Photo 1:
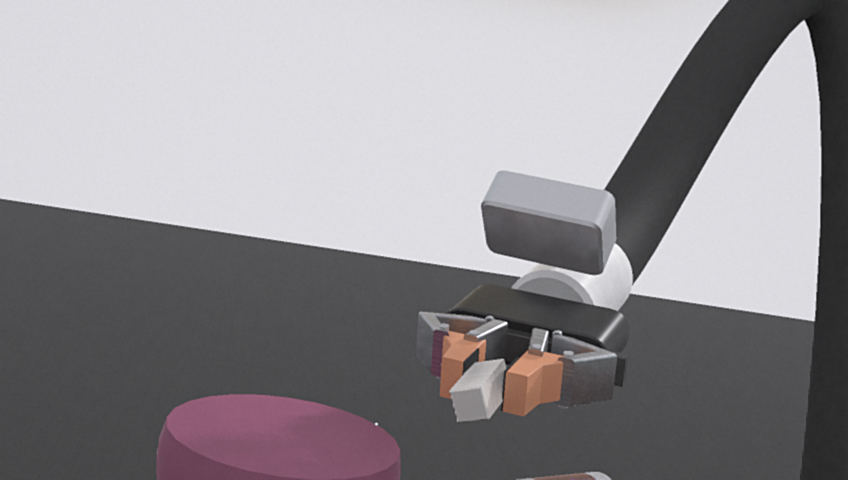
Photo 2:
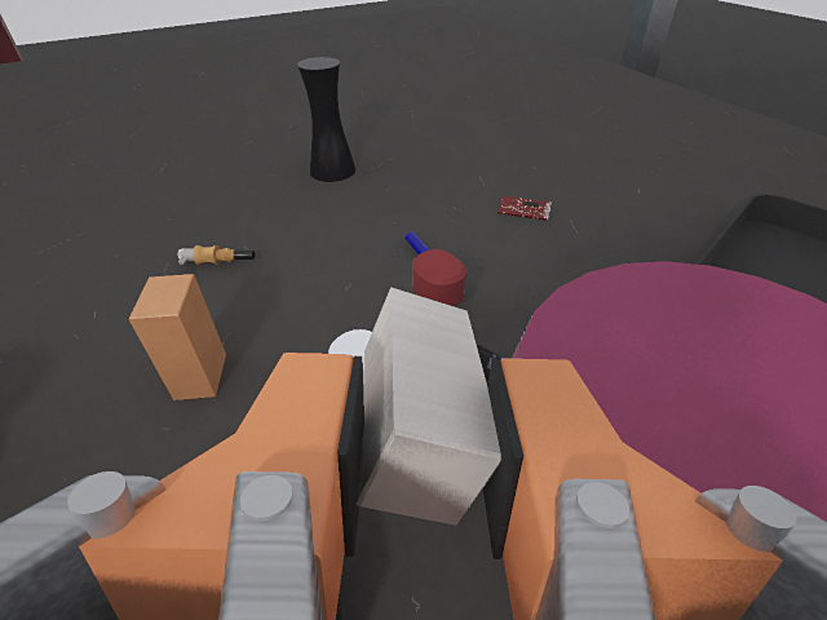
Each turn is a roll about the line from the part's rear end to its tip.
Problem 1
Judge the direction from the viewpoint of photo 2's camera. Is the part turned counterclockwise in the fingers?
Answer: No

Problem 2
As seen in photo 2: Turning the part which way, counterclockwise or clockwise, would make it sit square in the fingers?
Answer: Counterclockwise

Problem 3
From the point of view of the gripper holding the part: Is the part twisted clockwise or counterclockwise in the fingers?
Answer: Clockwise
